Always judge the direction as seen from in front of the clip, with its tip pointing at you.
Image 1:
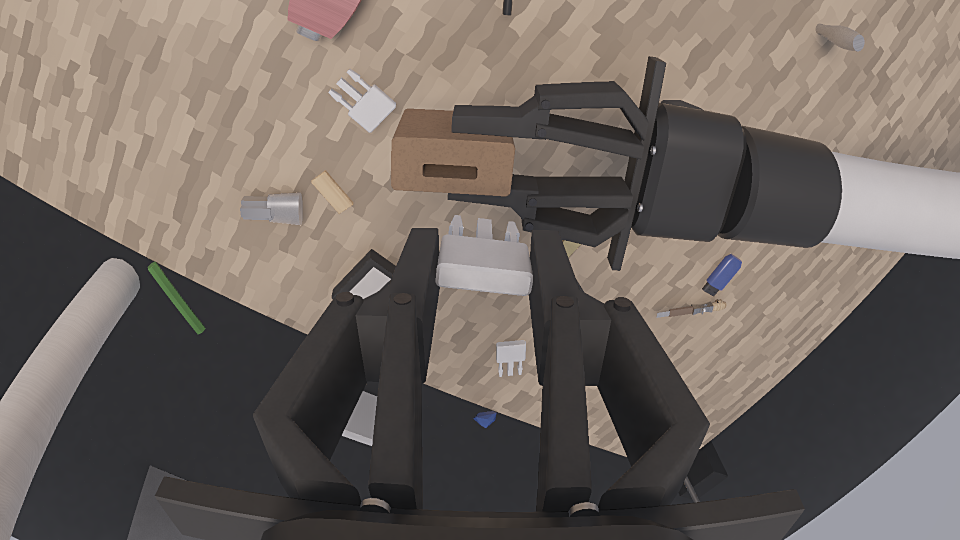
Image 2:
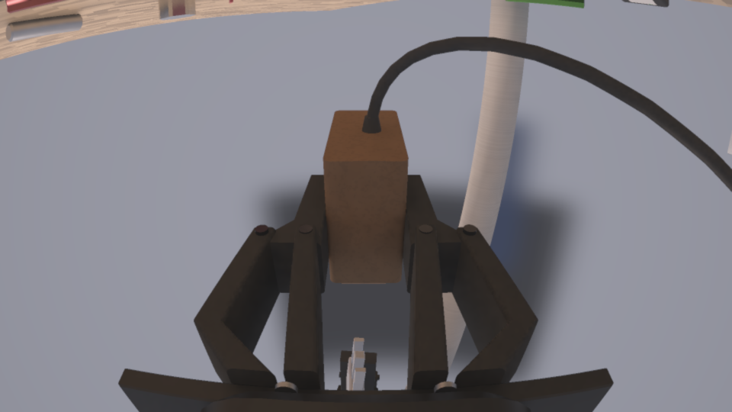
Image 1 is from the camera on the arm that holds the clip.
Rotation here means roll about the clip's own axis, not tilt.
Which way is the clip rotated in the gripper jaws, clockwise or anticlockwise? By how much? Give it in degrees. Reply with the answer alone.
Anticlockwise, 6°
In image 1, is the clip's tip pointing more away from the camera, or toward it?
Away
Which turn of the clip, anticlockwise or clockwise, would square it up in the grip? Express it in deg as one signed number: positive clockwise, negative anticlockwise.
6
